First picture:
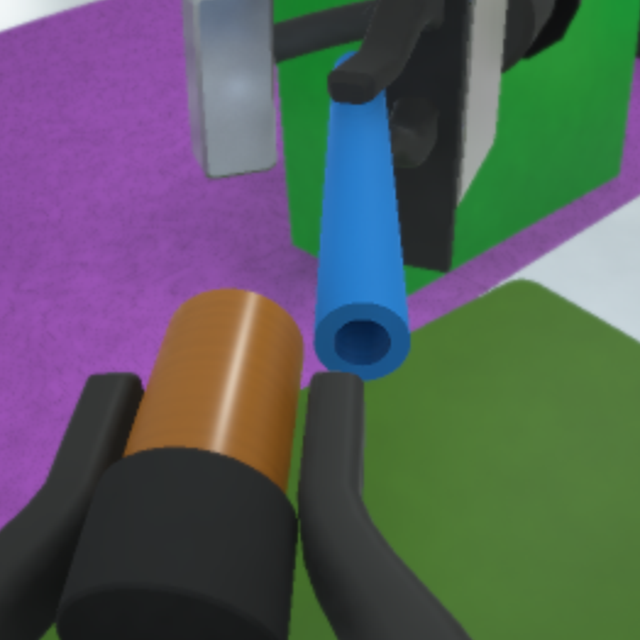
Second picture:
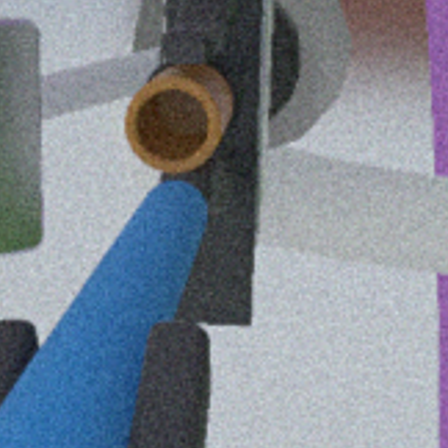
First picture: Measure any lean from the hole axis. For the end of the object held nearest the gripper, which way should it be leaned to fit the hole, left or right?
right
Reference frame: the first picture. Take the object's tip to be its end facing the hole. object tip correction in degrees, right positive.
-2
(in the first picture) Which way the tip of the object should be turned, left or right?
It should be turned to the left.
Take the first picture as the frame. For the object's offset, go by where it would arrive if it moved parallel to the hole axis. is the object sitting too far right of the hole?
yes
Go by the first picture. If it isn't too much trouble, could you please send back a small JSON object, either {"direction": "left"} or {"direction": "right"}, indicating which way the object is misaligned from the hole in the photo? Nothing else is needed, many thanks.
{"direction": "right"}
